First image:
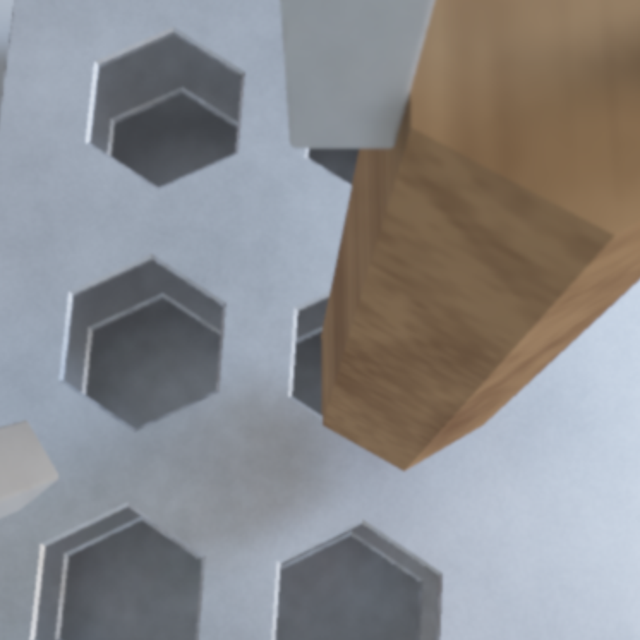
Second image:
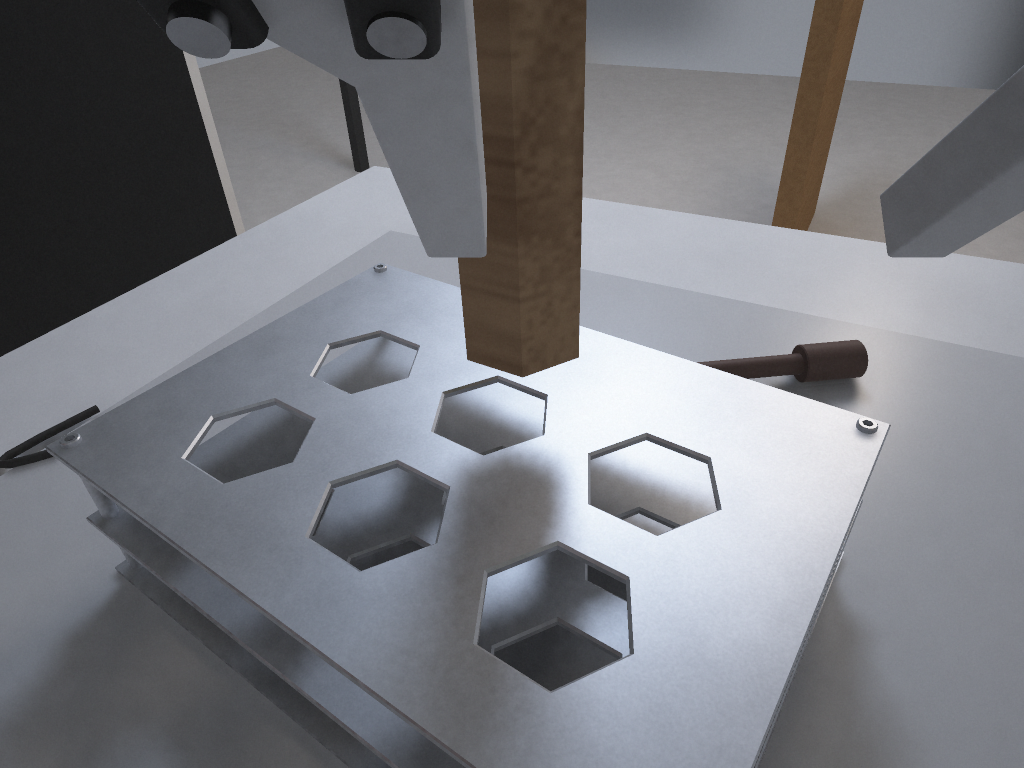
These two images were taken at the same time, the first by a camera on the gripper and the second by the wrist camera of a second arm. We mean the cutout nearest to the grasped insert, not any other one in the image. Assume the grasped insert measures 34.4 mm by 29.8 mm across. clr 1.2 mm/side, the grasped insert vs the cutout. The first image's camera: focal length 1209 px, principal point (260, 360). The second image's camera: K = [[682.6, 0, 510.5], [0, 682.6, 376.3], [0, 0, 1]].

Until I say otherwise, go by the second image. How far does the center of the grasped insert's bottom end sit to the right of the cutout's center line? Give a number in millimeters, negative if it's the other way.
10.4
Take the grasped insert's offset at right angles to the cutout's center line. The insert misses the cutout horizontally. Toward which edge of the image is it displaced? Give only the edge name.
right
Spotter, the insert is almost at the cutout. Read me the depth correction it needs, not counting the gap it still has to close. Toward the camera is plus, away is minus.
-3.1 mm
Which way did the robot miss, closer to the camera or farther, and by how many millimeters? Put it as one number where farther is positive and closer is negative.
-3.1 mm
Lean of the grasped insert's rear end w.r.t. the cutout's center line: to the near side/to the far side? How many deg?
0.0 degrees
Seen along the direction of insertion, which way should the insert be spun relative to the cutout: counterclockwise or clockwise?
It should be spun clockwise.
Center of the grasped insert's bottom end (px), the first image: (401, 379)
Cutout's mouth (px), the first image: (371, 357)
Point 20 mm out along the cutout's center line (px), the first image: (380, 334)
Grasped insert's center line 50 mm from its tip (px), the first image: (440, 309)
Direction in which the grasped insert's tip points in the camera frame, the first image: [0.00, 0.22, 0.98]
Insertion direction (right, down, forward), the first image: [0.00, 0.22, 0.98]
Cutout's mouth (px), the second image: (491, 412)
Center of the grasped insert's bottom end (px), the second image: (523, 341)
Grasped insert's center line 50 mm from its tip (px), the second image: (516, 161)
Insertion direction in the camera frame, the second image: [0.04, 0.81, 0.58]
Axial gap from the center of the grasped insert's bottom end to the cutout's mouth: 27.1 mm
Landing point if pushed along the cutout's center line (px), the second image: (525, 417)
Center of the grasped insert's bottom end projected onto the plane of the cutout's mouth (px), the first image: (386, 406)
